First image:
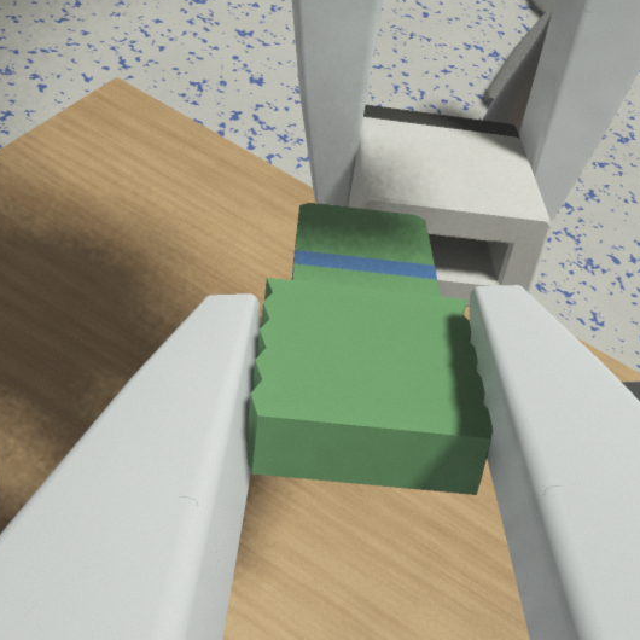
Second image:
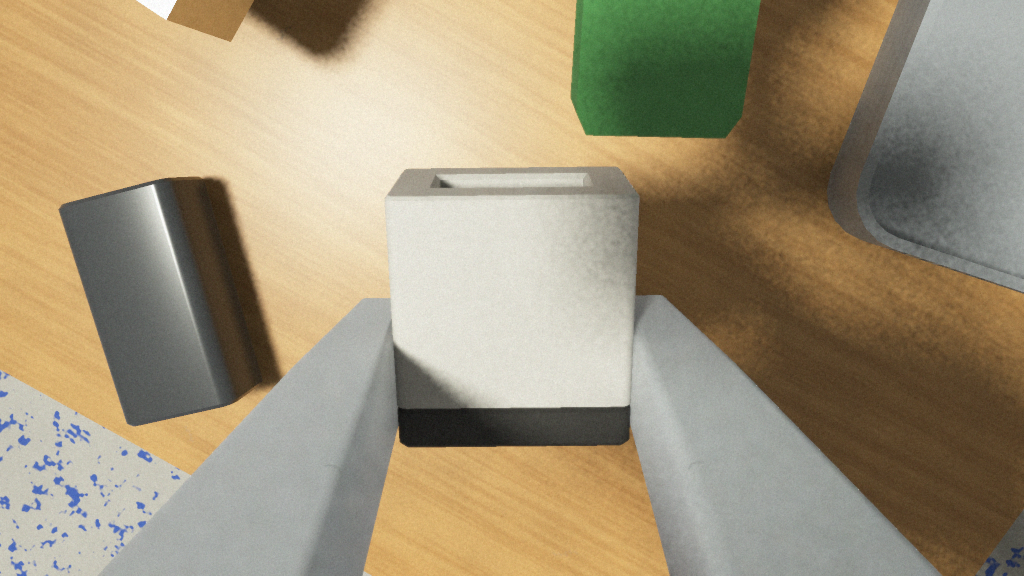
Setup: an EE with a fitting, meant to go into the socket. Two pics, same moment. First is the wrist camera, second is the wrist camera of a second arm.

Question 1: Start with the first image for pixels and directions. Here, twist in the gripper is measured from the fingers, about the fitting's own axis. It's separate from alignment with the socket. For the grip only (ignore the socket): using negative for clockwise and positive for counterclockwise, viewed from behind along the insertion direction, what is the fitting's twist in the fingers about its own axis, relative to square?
-9°
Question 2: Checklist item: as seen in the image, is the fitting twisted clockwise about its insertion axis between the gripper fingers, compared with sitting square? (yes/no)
Yes
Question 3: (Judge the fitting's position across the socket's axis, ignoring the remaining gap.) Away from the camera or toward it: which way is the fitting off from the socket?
toward
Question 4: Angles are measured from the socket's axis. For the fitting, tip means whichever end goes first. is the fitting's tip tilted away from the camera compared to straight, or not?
yes
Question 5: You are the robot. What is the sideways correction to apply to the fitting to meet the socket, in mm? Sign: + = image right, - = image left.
+11.4 mm
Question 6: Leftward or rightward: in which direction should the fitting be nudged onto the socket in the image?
Rightward
